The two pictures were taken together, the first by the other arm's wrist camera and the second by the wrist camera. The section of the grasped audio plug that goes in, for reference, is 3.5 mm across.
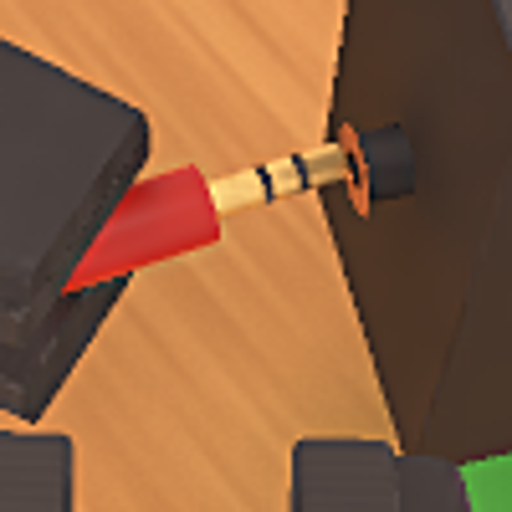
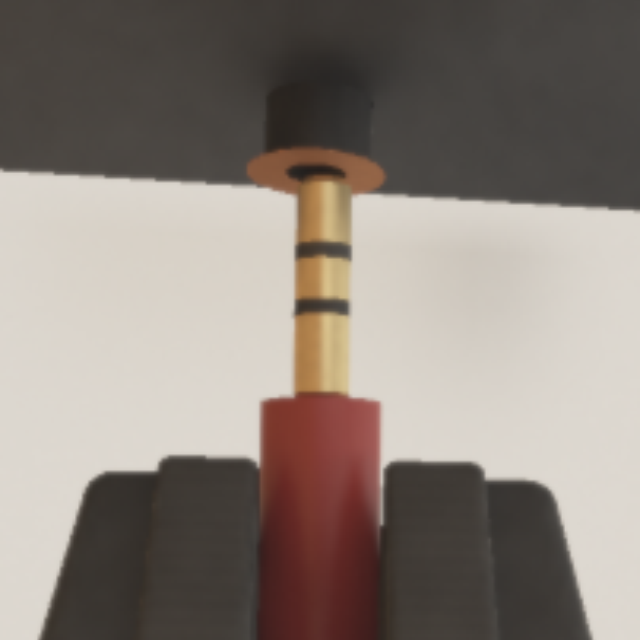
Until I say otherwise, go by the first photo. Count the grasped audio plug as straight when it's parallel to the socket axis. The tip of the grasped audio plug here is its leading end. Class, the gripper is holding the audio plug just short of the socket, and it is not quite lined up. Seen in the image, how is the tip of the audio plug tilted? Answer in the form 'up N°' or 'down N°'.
up 6°
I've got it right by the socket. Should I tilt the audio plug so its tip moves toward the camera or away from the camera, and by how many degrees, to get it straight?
Tip toward the camera, 6°
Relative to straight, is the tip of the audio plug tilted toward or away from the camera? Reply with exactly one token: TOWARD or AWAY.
AWAY
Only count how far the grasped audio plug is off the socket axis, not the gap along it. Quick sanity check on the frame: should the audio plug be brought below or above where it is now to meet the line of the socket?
Below
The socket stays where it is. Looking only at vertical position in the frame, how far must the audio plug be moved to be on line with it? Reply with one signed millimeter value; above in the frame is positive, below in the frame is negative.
-1 mm
